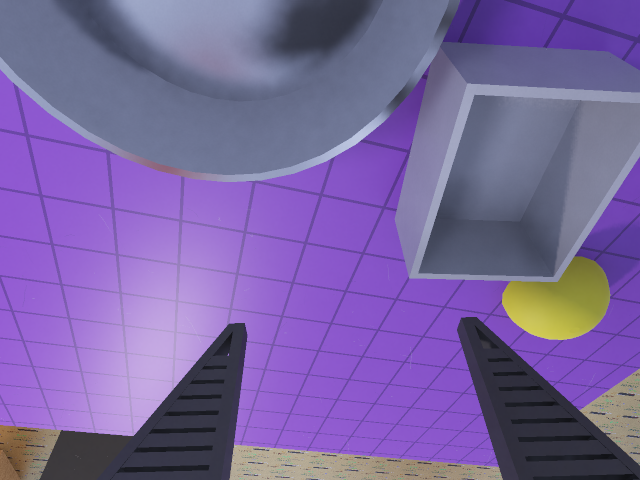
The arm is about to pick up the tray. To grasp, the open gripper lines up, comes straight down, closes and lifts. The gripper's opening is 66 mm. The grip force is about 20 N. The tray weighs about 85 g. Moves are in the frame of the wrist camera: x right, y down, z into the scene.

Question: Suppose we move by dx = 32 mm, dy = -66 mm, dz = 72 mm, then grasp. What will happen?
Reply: It's held firmly, and lifts cleanly.

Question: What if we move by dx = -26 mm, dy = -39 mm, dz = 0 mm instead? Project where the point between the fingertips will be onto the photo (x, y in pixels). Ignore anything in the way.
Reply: (269, 200)

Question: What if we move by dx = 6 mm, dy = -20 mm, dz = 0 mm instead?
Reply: (371, 260)
